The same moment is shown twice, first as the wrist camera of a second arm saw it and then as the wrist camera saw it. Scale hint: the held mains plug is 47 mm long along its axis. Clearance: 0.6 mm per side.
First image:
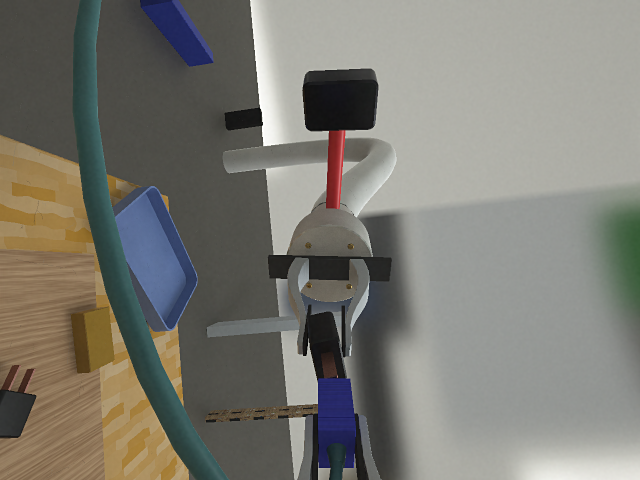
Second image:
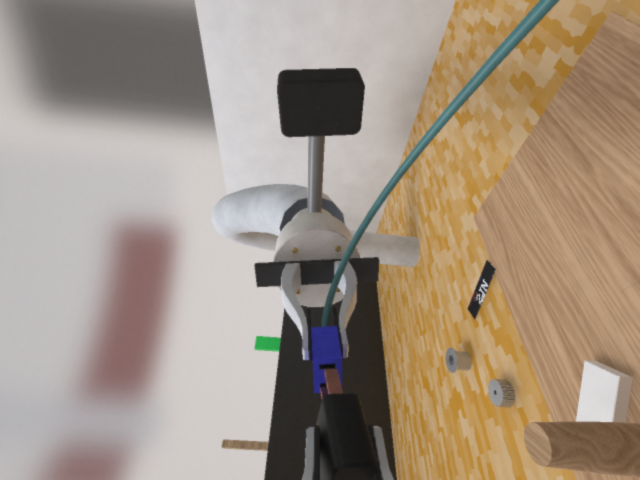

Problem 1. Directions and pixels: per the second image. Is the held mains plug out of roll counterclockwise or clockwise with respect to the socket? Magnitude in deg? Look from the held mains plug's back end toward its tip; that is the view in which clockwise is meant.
clockwise, 10°
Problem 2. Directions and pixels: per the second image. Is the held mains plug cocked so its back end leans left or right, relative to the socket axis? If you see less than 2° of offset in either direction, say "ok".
right
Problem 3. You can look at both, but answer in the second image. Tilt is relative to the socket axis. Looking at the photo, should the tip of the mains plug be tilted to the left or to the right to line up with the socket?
To the right.
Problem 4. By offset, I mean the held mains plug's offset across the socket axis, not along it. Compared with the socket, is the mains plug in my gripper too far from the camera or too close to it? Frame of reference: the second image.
It's too close to the camera.
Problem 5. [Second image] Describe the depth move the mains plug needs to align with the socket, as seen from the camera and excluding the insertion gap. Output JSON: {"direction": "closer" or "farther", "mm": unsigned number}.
{"direction": "farther", "mm": 1.7}
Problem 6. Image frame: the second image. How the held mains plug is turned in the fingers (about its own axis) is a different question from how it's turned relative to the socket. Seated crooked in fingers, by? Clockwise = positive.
+11°
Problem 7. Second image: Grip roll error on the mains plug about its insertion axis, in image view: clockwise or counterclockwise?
clockwise
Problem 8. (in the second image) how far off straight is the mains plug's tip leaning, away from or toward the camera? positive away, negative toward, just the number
-5°
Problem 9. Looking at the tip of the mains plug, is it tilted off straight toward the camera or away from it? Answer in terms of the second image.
Toward
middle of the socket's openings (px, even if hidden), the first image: (333, 396)
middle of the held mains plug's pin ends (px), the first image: (333, 388)
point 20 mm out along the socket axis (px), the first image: (332, 365)
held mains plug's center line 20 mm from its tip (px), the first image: (328, 361)
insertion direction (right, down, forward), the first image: [0.00, 0.39, -0.92]
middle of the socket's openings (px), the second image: (327, 376)
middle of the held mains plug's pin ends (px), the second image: (328, 378)
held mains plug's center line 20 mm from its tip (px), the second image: (336, 416)
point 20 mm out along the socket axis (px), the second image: (331, 411)
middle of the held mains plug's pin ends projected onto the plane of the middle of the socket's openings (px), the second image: (327, 373)
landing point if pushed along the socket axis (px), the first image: (333, 394)
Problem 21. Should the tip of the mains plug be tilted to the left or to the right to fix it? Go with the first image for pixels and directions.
The tip should be tilted to the left.
